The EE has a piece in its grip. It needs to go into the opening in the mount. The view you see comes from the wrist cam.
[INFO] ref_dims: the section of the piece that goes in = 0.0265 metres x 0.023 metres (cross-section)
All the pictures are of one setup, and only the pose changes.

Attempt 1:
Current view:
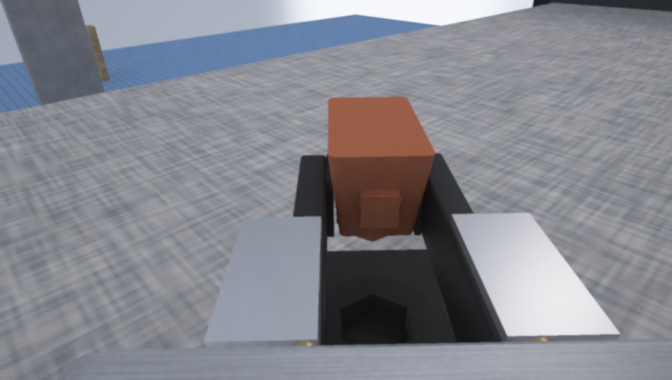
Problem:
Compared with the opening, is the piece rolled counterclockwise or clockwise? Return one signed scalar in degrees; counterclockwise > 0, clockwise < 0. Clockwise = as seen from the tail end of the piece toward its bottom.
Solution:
0.0
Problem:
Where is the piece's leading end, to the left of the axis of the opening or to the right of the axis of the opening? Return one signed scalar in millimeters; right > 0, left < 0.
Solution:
-3.3
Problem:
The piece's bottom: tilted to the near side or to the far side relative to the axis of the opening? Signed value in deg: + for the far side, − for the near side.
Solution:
0.0
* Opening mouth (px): (375, 322)
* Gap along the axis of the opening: 28.5 mm

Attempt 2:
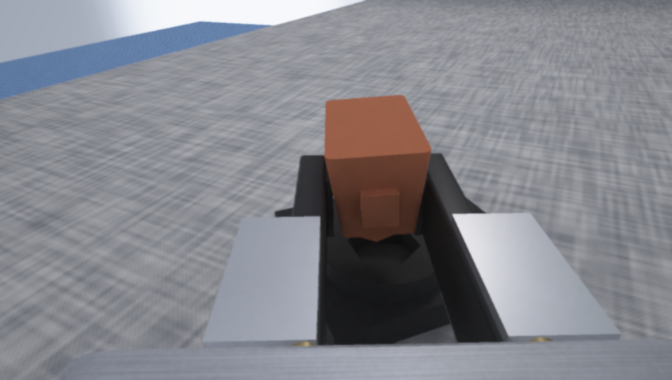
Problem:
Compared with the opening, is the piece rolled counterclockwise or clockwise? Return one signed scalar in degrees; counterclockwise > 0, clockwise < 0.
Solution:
-19.8
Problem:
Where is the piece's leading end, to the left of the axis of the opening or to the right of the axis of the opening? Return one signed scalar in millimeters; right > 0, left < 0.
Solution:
-3.5
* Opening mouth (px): (383, 242)
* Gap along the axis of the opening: 13.6 mm

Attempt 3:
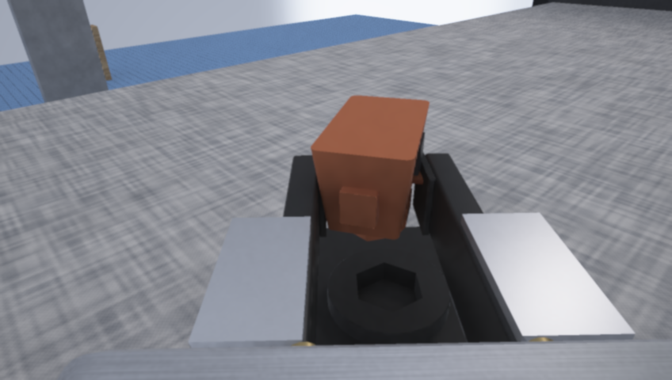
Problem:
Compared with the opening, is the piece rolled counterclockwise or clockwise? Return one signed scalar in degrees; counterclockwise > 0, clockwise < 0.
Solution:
-16.3
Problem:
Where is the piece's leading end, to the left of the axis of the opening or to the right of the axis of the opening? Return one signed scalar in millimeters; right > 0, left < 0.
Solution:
-6.5
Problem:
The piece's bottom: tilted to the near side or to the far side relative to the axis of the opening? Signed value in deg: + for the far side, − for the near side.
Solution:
0.0
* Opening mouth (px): (388, 285)
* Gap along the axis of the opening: 29.6 mm

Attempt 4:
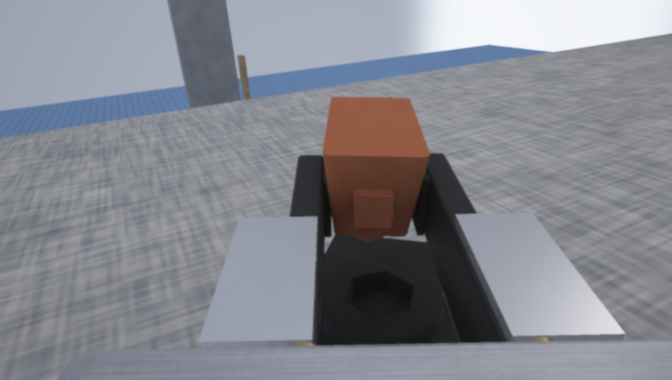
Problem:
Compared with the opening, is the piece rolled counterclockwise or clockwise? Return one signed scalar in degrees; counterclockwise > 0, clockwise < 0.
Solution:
+13.5
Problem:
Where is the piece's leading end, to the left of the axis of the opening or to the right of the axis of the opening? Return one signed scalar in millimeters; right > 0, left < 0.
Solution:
-3.7
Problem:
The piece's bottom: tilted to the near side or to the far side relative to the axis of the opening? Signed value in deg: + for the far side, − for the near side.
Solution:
+3.9
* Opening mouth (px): (379, 292)
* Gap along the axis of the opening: 28.6 mm

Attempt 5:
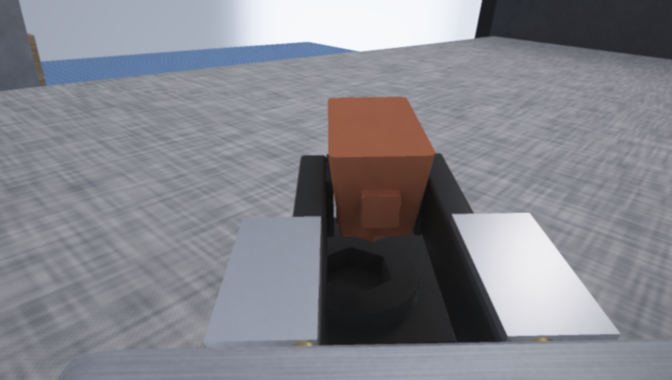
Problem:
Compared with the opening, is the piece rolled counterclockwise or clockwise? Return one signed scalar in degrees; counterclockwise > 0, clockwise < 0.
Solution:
-5.3
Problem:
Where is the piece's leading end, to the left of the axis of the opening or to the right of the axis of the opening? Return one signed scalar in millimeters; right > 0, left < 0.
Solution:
+3.3
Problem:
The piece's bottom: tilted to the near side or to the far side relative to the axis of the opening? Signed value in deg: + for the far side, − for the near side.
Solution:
+4.1
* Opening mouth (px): (355, 268)
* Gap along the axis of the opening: 18.7 mm

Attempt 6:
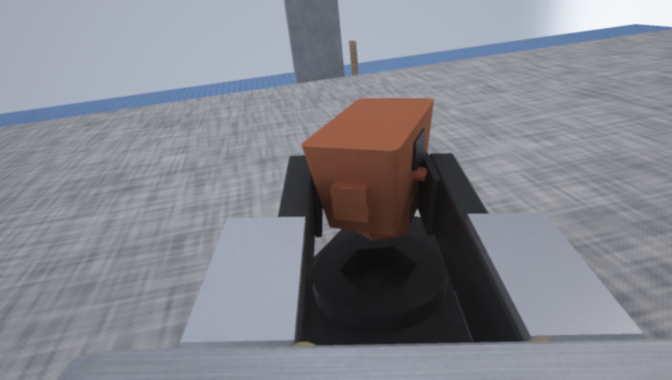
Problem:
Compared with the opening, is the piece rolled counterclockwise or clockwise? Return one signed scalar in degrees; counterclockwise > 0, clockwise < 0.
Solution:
+7.9
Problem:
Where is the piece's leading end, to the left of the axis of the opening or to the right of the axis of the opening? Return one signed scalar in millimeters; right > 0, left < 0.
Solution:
+2.1
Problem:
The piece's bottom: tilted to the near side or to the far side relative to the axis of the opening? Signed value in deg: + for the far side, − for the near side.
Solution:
0.0
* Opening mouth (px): (378, 267)
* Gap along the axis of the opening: 14.7 mm

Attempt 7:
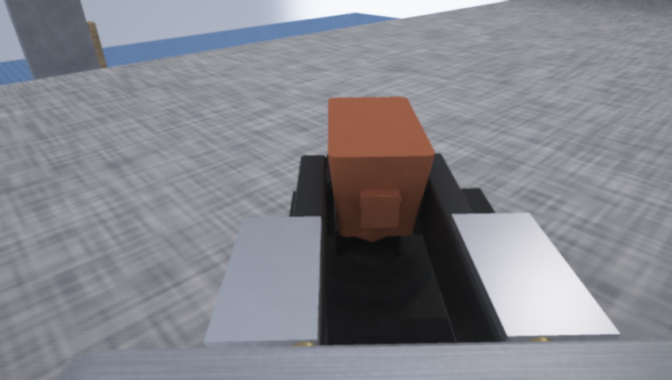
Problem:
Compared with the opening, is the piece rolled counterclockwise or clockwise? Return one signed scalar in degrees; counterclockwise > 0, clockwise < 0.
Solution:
0.0
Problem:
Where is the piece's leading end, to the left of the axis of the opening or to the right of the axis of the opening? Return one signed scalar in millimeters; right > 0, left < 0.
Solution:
0.0
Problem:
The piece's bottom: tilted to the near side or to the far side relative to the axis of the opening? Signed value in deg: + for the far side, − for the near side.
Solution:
0.0
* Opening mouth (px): (369, 241)
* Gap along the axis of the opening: 7.4 mm

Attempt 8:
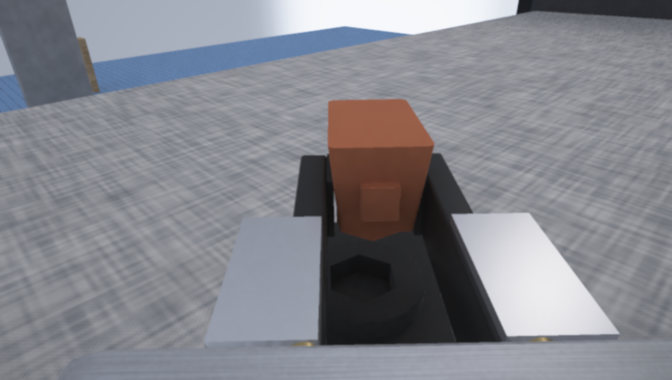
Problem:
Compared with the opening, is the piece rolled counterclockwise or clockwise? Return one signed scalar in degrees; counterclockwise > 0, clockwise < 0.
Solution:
-1.4
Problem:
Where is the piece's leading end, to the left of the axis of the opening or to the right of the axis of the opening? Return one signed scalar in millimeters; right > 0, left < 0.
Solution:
+2.6
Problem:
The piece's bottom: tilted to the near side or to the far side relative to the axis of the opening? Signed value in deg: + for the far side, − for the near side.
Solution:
-2.3
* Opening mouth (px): (362, 276)
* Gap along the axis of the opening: 25.2 mm
